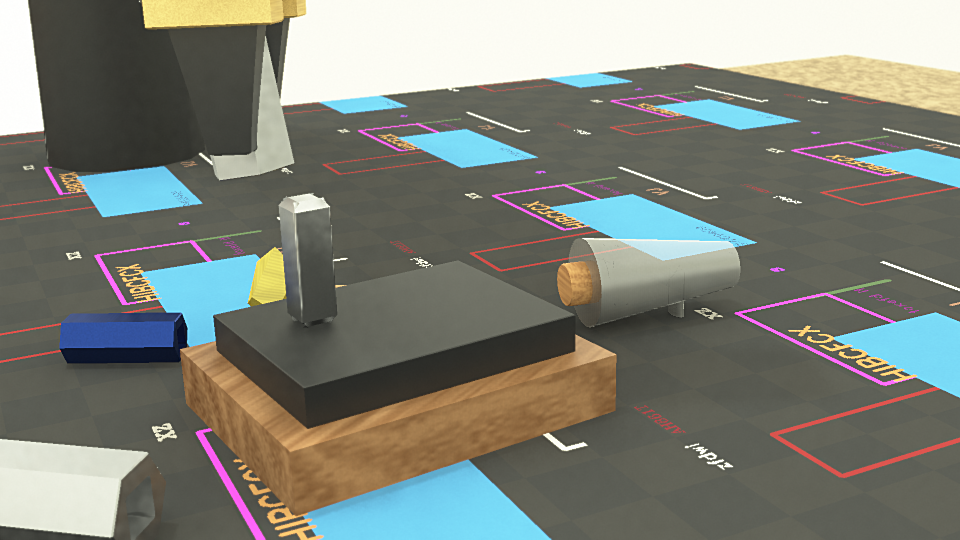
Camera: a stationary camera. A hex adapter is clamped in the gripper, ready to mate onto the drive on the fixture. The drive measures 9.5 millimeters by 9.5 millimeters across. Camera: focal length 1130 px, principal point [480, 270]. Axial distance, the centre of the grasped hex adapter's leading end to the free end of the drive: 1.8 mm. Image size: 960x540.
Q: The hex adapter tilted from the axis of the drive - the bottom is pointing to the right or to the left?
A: right
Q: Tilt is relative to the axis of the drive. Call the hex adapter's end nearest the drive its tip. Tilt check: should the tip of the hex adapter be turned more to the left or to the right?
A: left
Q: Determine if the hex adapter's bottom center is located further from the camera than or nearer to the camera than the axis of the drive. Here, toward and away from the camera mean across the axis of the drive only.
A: further
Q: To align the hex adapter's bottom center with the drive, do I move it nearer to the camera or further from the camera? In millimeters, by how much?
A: nearer, 24 mm
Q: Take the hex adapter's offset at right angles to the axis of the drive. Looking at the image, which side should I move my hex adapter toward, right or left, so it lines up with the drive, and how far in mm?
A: Right, 11 mm
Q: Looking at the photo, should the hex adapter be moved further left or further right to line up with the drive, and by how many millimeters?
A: Further right, 11 mm
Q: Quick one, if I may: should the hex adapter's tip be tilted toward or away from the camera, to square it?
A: Away
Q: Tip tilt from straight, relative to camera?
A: 4° toward the camera.
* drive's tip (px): [303, 197]
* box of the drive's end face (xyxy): [281, 191, 325, 203]
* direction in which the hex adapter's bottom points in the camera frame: [0.18, 0.95, 0.27]
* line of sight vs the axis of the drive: 76°
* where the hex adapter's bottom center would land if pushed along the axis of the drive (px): [255, 177]
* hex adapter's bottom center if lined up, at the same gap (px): [302, 190]
